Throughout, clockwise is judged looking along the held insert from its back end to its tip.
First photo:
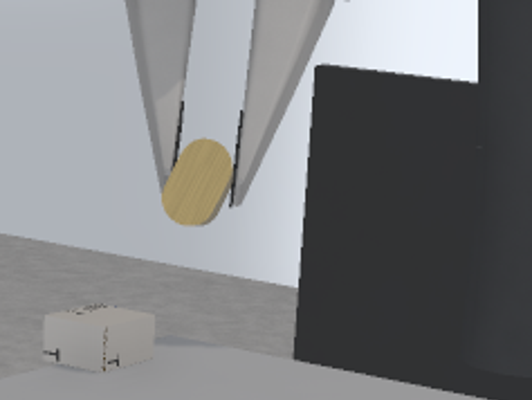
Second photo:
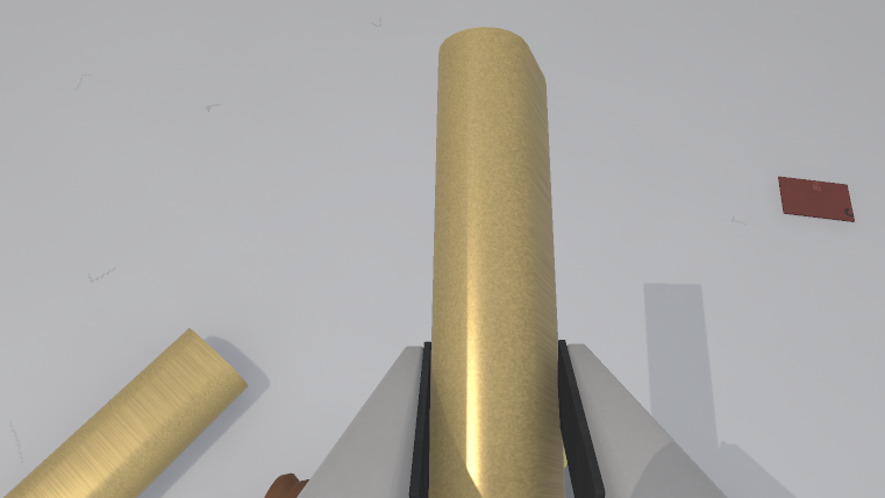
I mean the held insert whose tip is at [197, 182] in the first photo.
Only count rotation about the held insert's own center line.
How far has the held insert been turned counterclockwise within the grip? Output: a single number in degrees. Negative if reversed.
20
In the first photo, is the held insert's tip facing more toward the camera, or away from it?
toward
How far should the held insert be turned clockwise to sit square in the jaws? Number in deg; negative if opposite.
20
